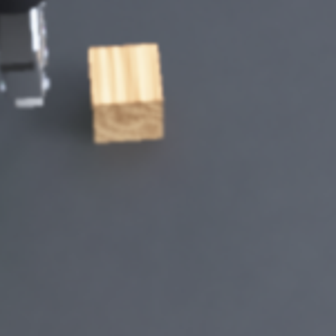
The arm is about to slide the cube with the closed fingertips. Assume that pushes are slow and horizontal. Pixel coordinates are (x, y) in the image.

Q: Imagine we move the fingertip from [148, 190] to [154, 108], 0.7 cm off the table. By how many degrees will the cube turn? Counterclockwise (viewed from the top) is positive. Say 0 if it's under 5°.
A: 32
